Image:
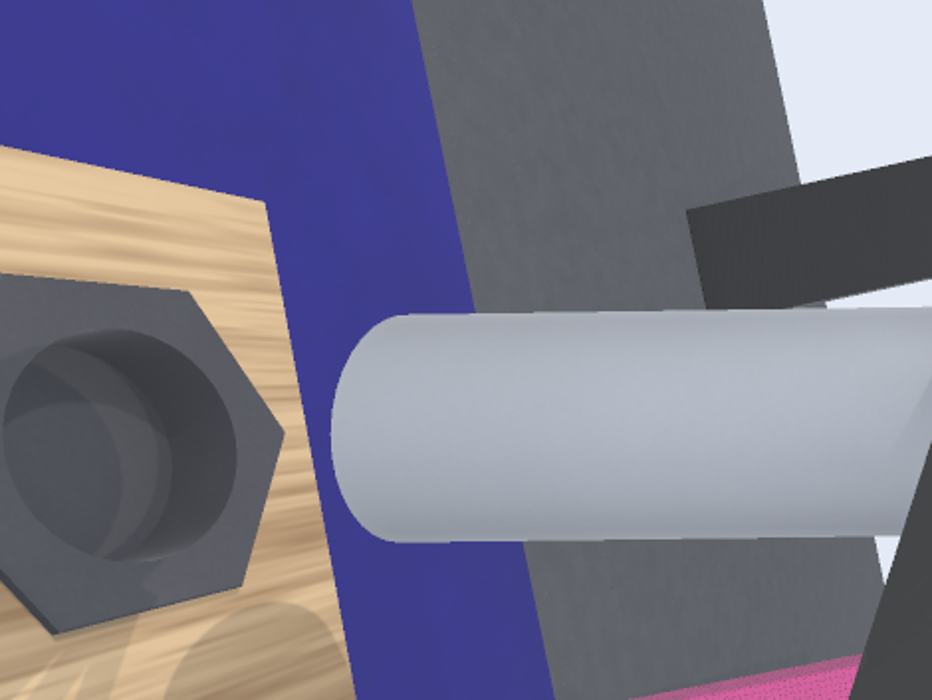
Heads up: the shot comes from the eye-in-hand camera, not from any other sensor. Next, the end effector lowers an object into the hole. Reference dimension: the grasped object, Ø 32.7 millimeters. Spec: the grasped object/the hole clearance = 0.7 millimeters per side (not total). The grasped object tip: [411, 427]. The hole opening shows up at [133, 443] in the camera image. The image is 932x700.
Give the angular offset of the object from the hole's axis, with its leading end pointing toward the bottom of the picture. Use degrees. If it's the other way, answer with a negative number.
-11

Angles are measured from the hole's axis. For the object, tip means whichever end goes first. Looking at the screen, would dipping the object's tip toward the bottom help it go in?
Yes

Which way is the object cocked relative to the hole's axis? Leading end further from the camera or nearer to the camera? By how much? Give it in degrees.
nearer, 1°

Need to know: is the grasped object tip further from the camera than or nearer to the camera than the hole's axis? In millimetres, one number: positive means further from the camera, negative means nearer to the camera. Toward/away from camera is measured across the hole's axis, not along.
1.7

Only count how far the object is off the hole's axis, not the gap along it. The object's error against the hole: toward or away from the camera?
Away

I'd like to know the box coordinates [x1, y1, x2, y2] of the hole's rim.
[2, 328, 236, 562]

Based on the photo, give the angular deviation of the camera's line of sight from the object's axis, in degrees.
58°

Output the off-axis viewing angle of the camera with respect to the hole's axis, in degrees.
45°

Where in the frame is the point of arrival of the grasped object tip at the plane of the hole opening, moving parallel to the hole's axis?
[156, 481]

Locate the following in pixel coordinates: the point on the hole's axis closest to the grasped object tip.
[392, 388]

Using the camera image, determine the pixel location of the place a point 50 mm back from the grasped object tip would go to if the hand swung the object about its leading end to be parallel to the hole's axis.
[744, 356]
